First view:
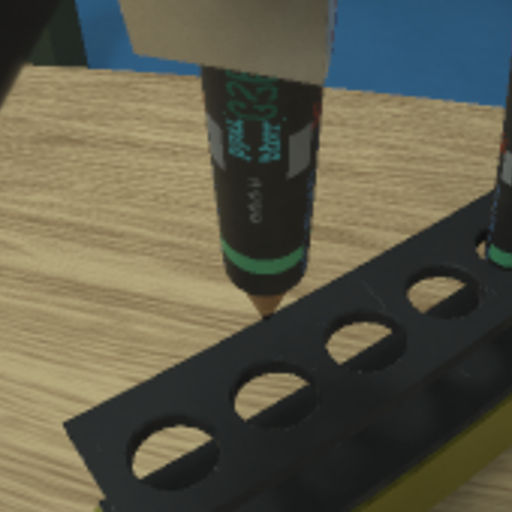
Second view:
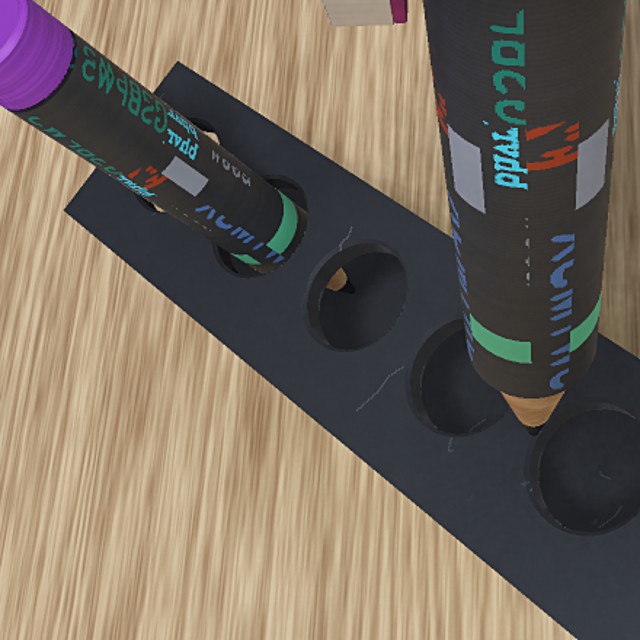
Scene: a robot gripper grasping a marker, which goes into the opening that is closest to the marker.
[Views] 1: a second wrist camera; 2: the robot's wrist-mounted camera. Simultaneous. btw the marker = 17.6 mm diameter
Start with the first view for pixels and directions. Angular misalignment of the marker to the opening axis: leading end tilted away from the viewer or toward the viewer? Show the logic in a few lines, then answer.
If it were straight, the marker would be seen about 44° from end-on
It's seen about 23° from end-on
Its rear end leans 44 - 23 = 21° toward the viewer, so its leading end points away from the viewer
Answer: Away
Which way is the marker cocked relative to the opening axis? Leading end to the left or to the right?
Left
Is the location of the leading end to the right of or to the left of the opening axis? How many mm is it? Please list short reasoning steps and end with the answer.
Leading end at [266, 317], opening at [275, 392]
Gap along the axis ≈ 29.8 mm
Pushed straight in, it lands at [272, 392]
Its miss has a component of 3.0 px to the left
Scale that way ≈ 3.66 px/mm
Offset = 3.0 / 3.66 = 0.8 mm
Answer: Left, 0.8 mm
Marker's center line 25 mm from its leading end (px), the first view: [265, 272]
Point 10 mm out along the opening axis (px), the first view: [273, 369]
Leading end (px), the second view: [533, 430]
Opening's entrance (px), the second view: [589, 464]
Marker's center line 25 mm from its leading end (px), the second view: [532, 360]
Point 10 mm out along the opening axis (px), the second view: [572, 453]
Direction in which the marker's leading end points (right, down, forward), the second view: [0.04, 0.52, 0.86]
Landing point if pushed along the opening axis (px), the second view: [590, 469]
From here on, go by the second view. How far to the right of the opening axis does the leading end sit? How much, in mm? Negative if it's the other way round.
0.2
